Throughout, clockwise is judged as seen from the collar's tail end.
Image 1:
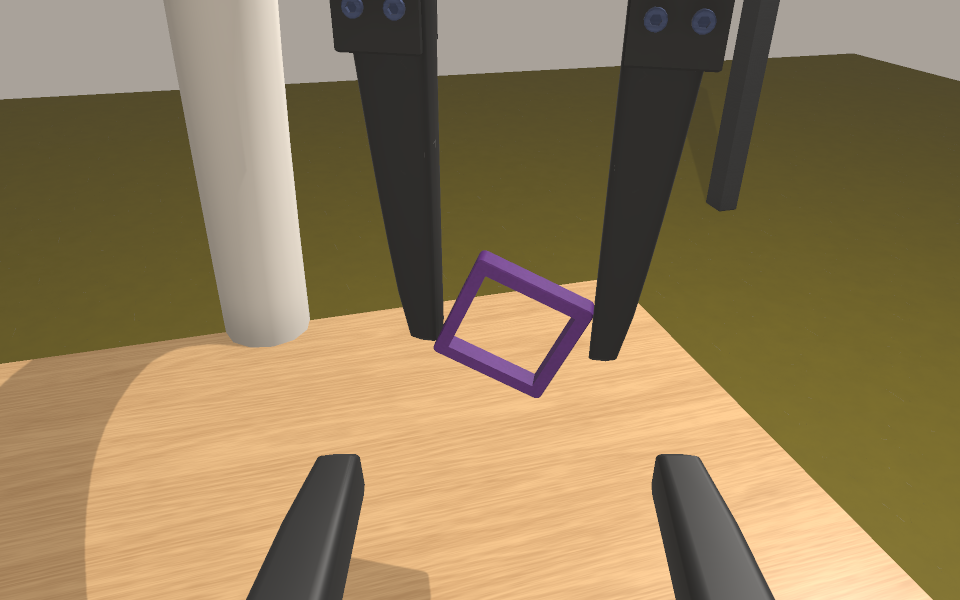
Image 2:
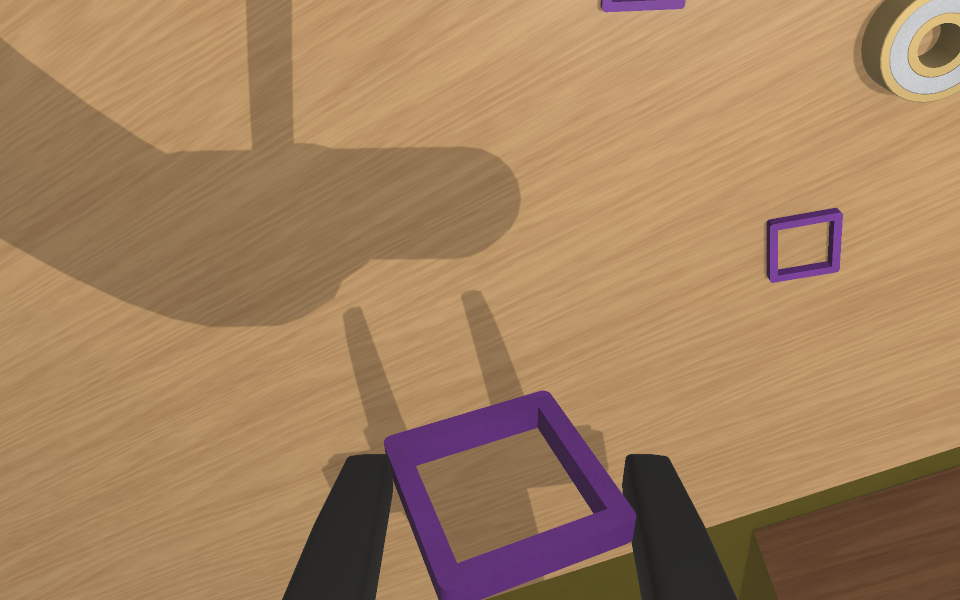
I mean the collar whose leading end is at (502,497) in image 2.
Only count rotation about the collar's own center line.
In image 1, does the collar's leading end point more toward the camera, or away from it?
Toward
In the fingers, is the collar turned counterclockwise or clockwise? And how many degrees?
23 deg counterclockwise
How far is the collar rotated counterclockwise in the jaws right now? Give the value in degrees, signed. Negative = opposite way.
23
